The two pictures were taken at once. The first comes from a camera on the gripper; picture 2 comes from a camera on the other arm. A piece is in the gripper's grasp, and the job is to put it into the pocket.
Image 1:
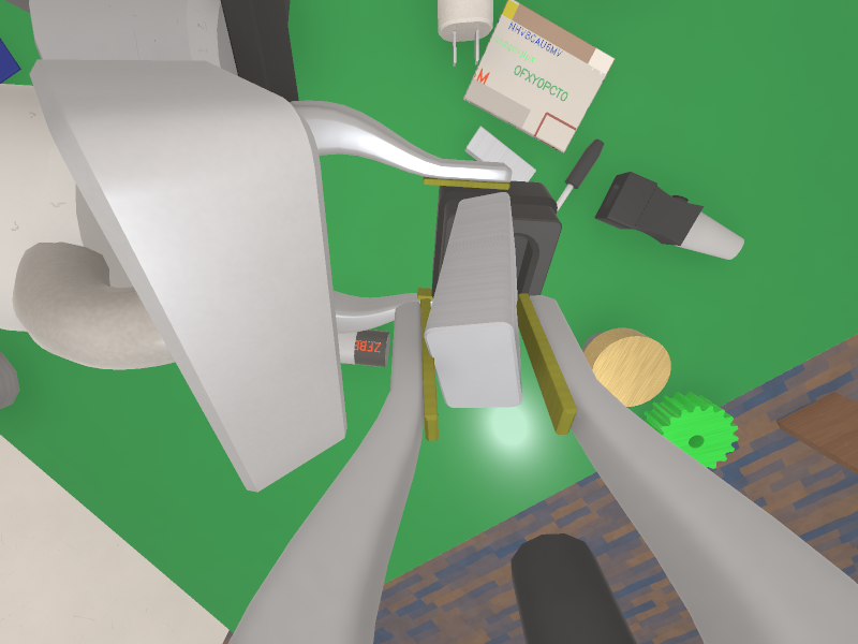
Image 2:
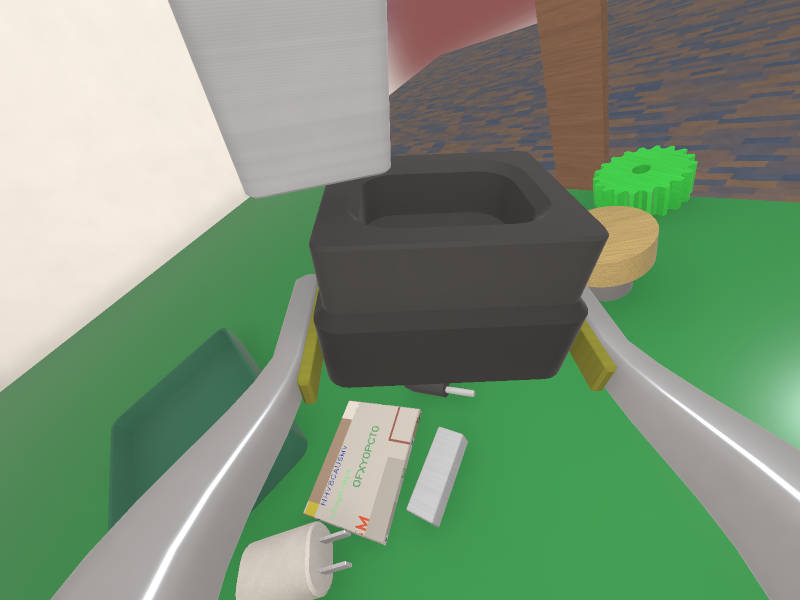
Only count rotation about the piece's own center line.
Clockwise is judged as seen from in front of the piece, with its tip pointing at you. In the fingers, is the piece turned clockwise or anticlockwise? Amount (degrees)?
11.8° clockwise
